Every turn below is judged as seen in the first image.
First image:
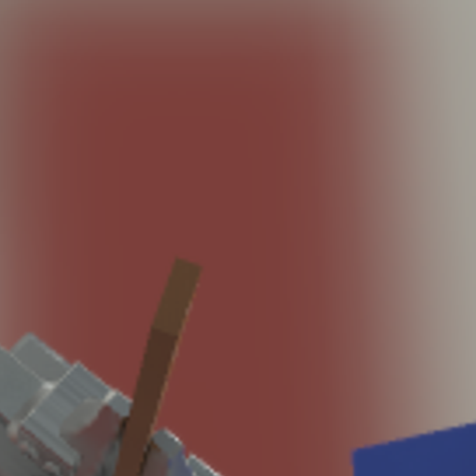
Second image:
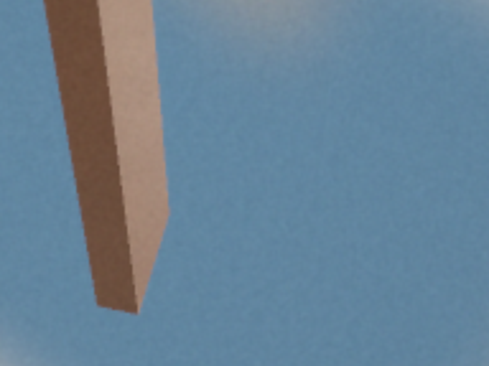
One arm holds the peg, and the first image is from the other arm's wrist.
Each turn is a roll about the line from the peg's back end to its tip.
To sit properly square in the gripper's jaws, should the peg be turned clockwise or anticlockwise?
Clockwise
